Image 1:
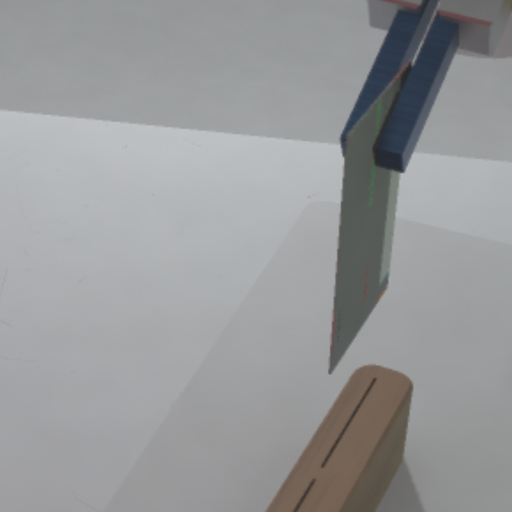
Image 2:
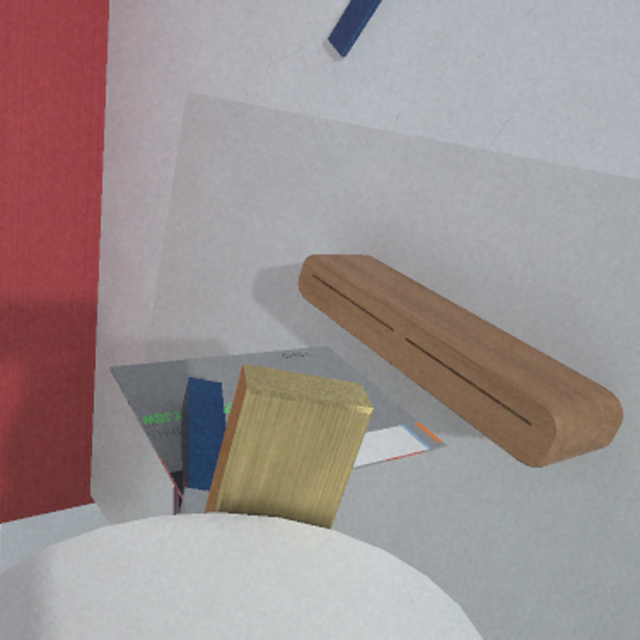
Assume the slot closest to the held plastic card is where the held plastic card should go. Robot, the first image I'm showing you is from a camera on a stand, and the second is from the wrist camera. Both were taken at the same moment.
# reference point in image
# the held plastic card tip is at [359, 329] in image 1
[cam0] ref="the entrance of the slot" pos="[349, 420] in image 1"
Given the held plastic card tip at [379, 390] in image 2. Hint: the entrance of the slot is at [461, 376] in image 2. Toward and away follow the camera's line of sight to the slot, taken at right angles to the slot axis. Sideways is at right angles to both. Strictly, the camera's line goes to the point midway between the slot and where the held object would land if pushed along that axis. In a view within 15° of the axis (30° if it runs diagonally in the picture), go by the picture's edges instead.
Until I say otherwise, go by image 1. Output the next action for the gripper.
It's lined up and straight, so push it straight in.
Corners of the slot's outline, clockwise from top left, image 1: [373, 379], [376, 380], [324, 466], [321, 465]
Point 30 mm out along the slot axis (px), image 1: [356, 356]
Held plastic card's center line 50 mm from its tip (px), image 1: [371, 201]
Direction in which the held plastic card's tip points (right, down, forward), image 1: [-0.09, 0.72, 0.68]
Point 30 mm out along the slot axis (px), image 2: [404, 385]
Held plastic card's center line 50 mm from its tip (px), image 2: [256, 409]
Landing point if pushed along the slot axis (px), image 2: [461, 377]
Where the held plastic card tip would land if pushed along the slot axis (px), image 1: [350, 420]
